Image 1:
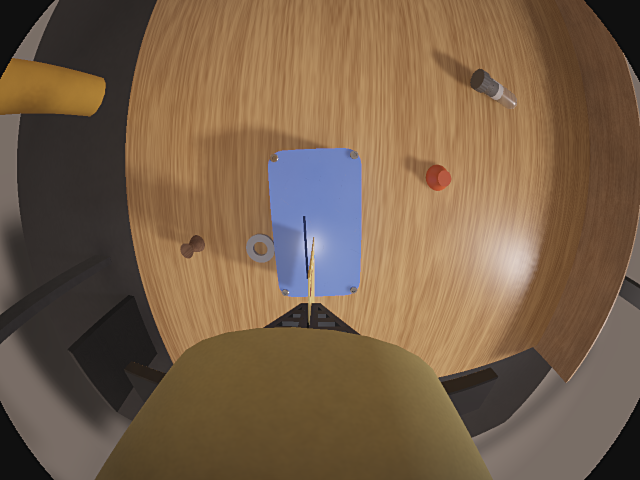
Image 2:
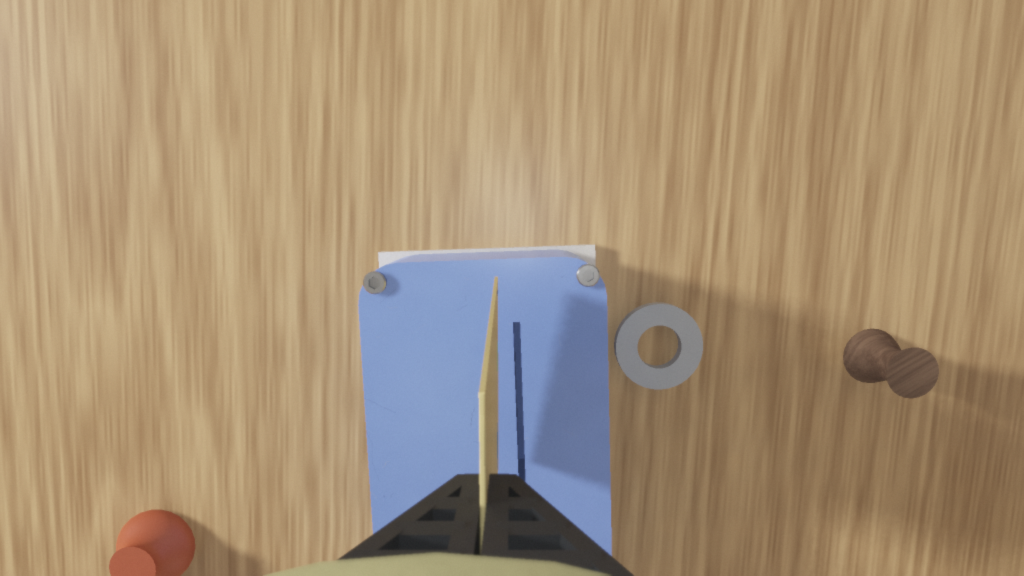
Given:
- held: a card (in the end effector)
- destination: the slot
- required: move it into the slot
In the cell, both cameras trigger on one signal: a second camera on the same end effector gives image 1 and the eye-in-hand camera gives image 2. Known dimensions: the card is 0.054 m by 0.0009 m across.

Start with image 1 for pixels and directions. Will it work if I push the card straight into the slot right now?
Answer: Not yet. Swing the card's back end 5 deg farther from the camera, pivoting on its tip. Roll it 2 deg counterclockwise, as seen from its back end. Move the card 7.8 mm left and 14.3 mm closer to the camera. Then guide it straight in.

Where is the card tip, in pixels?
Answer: (313, 269)

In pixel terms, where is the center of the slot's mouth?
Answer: (306, 249)

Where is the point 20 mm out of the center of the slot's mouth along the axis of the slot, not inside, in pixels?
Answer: (304, 258)

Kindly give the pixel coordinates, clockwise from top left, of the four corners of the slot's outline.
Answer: (302, 216), (305, 216), (309, 278), (306, 278)

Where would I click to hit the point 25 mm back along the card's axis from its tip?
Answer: (313, 280)

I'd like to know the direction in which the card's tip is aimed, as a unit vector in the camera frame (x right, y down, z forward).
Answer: [0.00, -0.21, 0.98]

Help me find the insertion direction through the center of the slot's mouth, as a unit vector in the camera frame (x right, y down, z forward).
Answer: [-0.01, -0.30, 0.95]

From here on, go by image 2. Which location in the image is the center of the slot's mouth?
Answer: (519, 413)

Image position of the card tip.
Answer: (496, 370)

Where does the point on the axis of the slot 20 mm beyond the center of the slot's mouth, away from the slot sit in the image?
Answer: (519, 437)

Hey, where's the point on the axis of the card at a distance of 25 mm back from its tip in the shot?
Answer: (494, 404)

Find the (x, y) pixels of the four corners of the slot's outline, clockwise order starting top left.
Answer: (512, 322), (520, 322), (526, 501), (519, 501)

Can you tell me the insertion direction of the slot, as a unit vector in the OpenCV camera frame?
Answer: [0.01, -0.12, 0.99]

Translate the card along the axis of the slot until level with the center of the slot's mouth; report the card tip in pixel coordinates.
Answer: (497, 364)

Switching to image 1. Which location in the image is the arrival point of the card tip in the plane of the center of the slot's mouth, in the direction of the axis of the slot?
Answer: (314, 265)
